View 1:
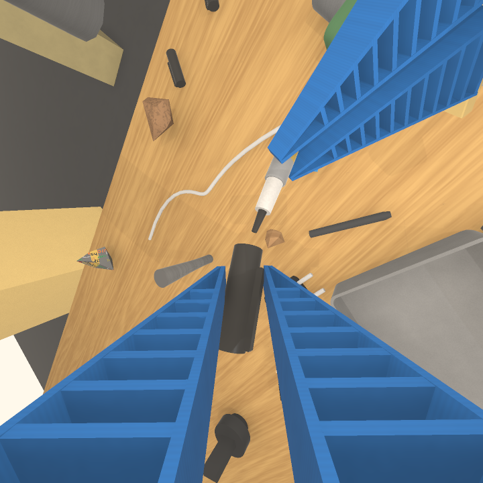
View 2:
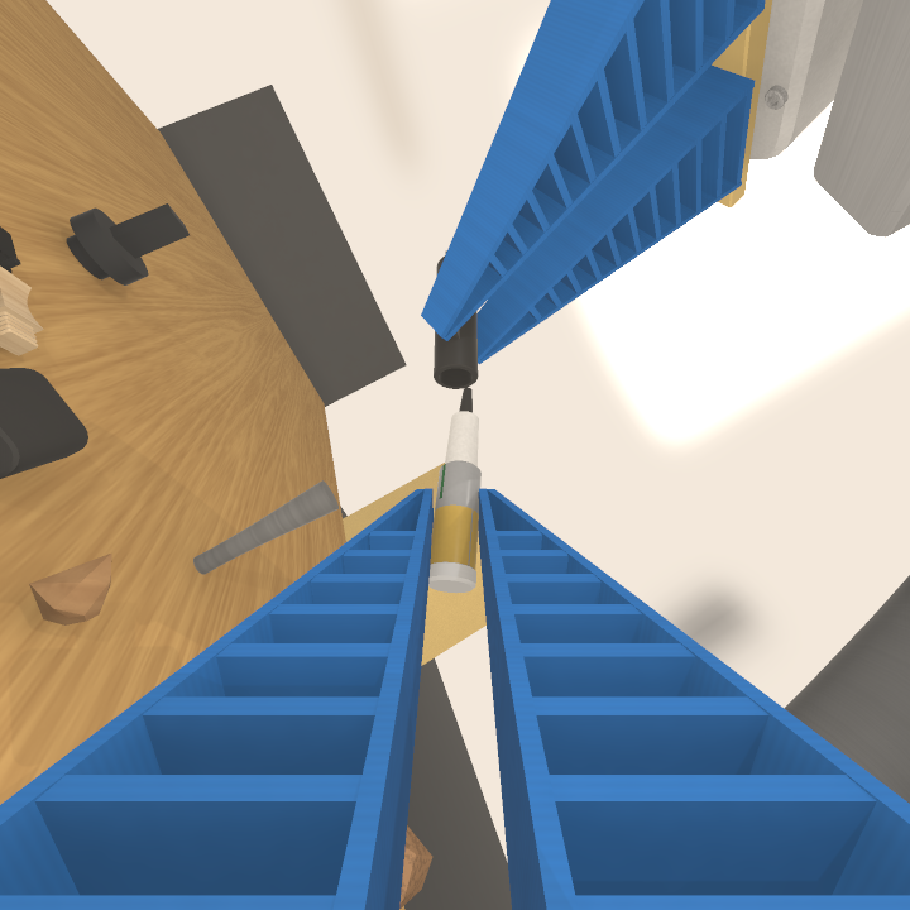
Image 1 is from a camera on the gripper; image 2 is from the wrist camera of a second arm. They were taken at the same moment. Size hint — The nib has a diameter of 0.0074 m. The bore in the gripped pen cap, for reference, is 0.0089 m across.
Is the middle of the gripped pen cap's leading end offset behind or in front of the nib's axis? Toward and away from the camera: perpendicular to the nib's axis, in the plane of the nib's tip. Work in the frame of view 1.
Behind
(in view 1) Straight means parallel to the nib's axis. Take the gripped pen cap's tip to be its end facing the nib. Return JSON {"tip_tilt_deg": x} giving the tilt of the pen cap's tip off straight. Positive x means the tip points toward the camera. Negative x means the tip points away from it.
{"tip_tilt_deg": -2}
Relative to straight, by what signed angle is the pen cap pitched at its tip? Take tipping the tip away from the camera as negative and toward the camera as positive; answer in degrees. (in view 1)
-2°
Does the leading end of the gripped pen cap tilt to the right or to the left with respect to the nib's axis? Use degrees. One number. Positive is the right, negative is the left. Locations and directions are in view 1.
-11
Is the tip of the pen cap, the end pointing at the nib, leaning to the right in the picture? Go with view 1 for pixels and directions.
No
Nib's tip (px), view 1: (254, 231)
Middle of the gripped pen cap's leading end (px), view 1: (248, 247)
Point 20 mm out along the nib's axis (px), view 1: (234, 279)
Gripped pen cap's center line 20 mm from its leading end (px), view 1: (239, 297)
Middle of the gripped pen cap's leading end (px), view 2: (455, 377)
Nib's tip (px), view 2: (467, 390)
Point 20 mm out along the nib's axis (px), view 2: (472, 336)
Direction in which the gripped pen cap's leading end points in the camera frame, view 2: [0.00, 0.92, -0.38]
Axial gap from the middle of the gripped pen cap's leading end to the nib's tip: 5.9 mm
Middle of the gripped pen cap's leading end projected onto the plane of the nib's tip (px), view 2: (453, 394)
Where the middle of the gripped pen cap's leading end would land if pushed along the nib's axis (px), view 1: (253, 234)
